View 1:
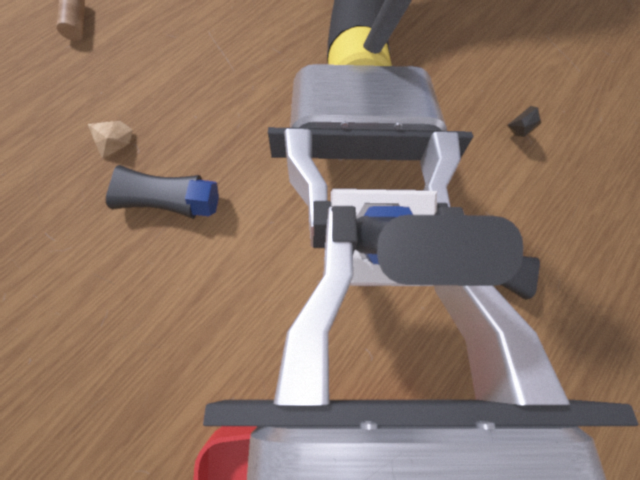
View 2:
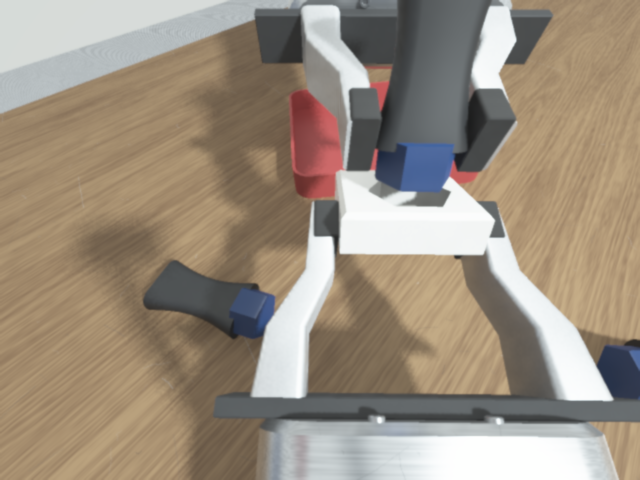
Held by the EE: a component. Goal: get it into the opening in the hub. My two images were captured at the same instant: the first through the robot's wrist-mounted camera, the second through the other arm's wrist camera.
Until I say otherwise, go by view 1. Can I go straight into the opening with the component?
Yes. It's lined up and straight, so push it straight in.
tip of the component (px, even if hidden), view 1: x=382, y=233
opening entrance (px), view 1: x=380, y=232
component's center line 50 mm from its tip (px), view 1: x=417, y=242
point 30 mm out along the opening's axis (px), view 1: x=397, y=236
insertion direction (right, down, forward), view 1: [-0.02, -0.06, 1.00]
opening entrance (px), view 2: x=409, y=191
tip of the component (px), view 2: x=411, y=180
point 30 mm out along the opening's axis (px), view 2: x=422, y=111
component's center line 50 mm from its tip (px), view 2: x=438, y=26
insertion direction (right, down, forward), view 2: [0.00, 0.86, 0.51]
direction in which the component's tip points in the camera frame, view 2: [-0.01, 0.86, 0.51]
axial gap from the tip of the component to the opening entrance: 4.6 mm
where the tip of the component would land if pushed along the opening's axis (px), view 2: x=409, y=191
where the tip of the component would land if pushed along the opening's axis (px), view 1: x=380, y=233

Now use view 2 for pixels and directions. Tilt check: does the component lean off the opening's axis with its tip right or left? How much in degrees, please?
left, 1 degree
